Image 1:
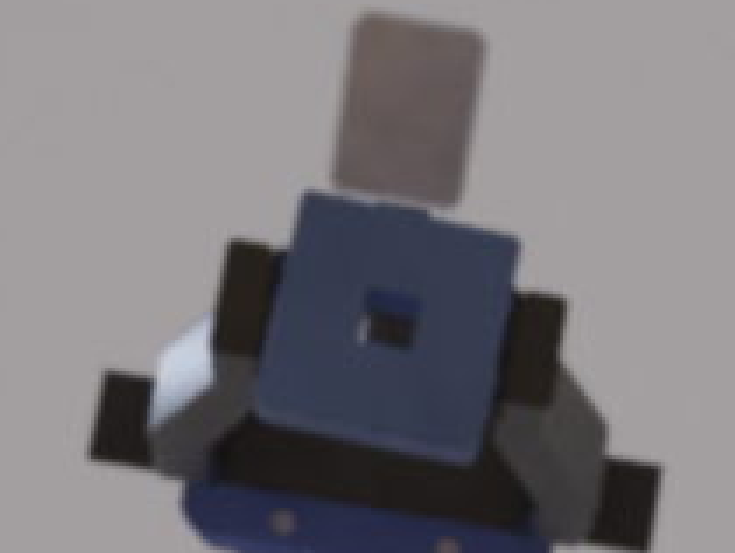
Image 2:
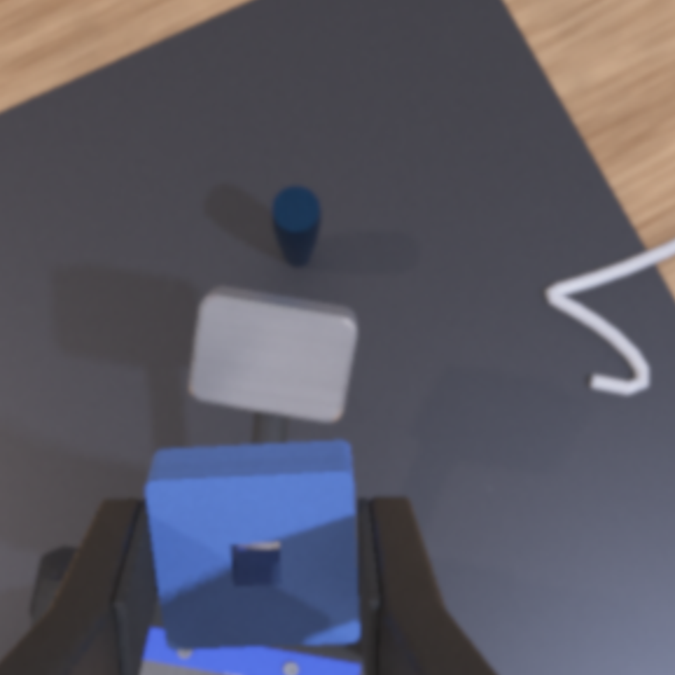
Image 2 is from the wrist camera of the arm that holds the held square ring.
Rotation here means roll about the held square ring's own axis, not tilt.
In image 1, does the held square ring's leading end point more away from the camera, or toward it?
Toward
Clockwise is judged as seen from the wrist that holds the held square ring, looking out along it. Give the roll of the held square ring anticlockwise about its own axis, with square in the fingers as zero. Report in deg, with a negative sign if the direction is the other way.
3
